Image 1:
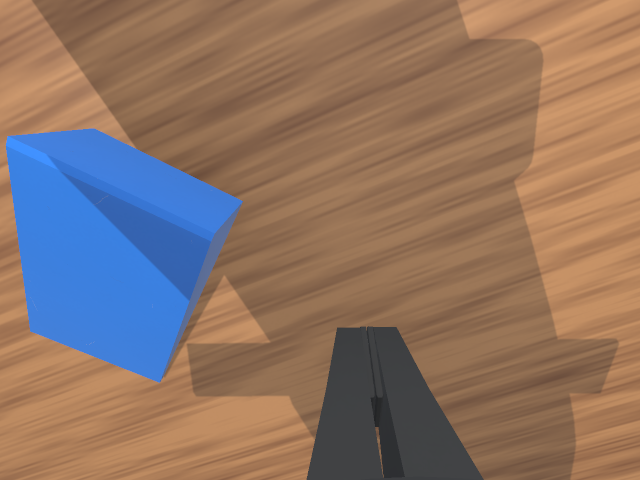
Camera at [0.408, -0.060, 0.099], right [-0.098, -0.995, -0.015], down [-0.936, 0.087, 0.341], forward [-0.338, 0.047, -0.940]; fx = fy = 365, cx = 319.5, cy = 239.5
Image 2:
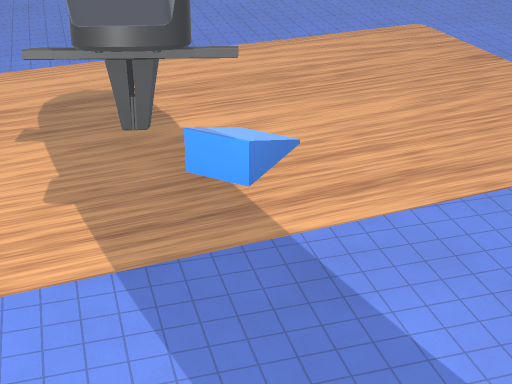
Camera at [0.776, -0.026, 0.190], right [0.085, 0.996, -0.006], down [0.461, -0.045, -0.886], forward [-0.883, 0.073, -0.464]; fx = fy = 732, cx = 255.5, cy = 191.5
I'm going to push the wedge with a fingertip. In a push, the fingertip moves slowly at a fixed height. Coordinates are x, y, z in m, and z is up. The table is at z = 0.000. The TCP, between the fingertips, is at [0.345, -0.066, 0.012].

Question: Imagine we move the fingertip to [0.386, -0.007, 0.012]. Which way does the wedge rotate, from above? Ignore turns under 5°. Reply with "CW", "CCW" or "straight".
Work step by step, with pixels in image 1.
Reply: The push goes from [365, 341] to [123, 222].
In image 1, it goes mostly left.
The center of mass is at [125, 254]. Projected to the push's height, it's at [121, 258].
The push's line passes above the center of mass.
Pushing left, above the center of mass, turns it counterclockwise.
Answer: CCW

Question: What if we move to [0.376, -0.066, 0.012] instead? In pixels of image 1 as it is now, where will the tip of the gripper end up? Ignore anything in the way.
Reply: [358, 238]

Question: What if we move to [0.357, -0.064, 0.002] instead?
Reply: [353, 288]
